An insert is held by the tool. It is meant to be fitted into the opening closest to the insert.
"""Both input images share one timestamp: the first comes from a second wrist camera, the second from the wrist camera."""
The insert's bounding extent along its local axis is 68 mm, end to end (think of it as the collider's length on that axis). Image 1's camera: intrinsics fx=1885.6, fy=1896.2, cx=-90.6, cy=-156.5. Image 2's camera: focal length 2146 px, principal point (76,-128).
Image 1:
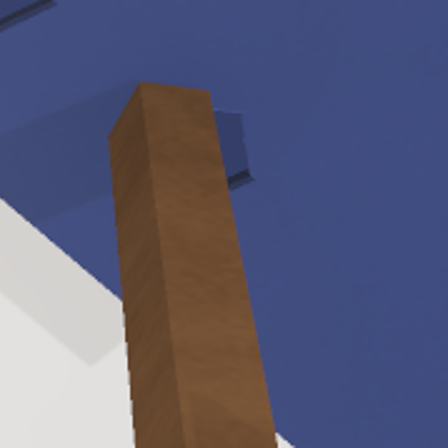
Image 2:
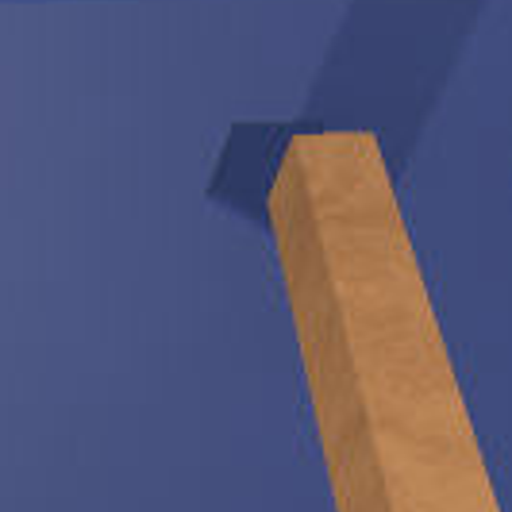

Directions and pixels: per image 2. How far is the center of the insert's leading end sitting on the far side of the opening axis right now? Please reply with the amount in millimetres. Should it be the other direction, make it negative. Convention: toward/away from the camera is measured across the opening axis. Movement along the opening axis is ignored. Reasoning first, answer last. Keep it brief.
Image 2: tip at (330,177), opening at (276,176)
Image 1: tip at (166,124), opening at (197,154)
Let g be the gap along the axis, d the offset away from image 2's camera, and s the offset to the right in image 2
s ≈ 3.9 mm
In image 2 it looks 1.0 mm out along the axis: 0.52 g + 0.85 d - 0.02 s = 1.0
In image 1 it looks -2.9 mm out along the axis: 0.51 g - 0.65 d - 0.56 s = -2.9
Solving: g = 0.1 mm, d = 1.2 mm
Final answer: 1.2
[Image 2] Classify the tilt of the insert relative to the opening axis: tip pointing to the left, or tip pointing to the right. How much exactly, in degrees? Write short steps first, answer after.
Tip at (330,177)
30 mm back along its center line: (400,423)
If it were straight, that would be at (399,425)
The difference has a component of 1.1 px to the right
At about 16.05 px/mm, that's 1.1 / 16.05 = 0.1 mm
Its tail end leans asin(0.1 / 30) = 0° that way
Final answer: 0°
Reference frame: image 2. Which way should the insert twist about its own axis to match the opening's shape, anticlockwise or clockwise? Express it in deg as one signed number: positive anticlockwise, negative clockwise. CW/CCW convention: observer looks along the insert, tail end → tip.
0
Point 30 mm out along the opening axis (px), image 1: (236,367)
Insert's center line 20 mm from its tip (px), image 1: (185,256)
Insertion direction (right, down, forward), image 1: [0.05, -0.36, 0.93]
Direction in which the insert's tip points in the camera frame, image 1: [0.05, -0.36, 0.93]
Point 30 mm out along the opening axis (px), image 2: (334,423)
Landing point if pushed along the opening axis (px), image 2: (330,176)
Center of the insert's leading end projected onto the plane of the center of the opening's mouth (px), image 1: (165,123)
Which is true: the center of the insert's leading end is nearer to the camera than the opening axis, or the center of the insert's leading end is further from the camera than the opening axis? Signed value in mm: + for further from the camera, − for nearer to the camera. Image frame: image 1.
-3.4
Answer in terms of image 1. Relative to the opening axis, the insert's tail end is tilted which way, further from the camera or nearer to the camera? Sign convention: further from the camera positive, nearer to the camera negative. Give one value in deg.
0
